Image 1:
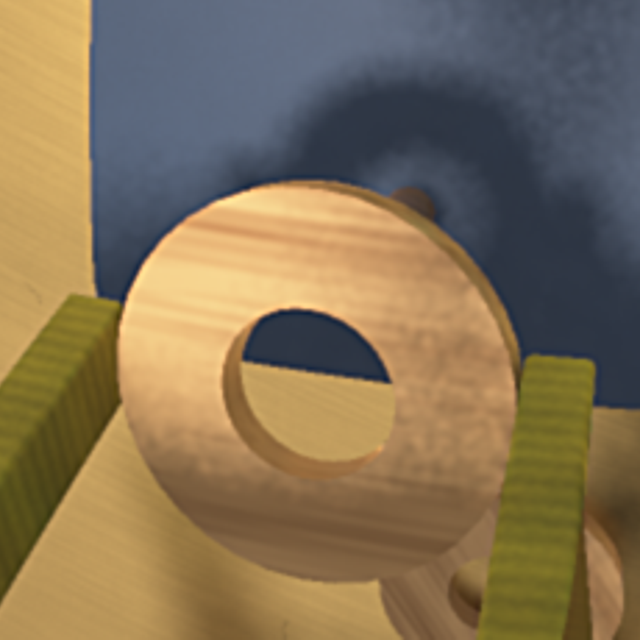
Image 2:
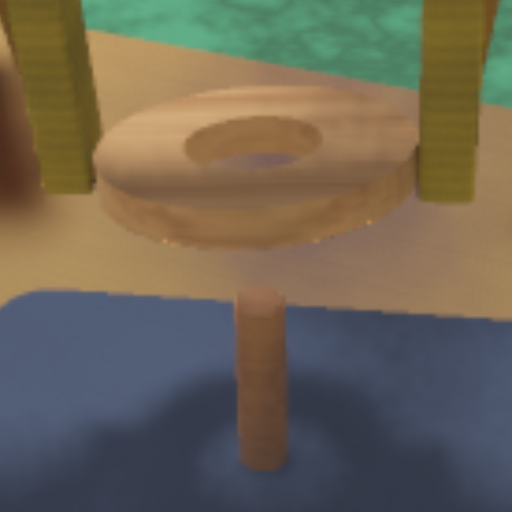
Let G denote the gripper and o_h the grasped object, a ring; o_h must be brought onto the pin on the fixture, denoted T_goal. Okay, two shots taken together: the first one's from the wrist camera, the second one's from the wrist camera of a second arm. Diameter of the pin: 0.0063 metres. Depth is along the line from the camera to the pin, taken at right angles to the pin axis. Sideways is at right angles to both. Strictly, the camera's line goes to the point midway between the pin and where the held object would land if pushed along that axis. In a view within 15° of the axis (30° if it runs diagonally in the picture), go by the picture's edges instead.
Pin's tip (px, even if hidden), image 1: (366, 287)
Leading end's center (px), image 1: (322, 380)
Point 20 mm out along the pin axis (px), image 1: (318, 372)
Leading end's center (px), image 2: (255, 179)
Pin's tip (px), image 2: (259, 298)
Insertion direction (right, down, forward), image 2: [0.10, 0.84, 0.53]
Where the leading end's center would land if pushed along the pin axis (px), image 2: (258, 307)
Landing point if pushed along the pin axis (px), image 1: (365, 302)

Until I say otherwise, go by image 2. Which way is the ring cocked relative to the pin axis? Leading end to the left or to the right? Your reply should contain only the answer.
Right

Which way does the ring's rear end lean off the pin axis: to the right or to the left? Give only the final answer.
Left

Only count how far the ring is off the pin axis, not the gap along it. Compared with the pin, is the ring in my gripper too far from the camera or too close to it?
It's too close to the camera.

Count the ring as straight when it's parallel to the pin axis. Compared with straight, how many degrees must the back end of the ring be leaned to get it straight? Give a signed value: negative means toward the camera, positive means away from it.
-9°

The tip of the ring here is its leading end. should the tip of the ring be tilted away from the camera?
yes
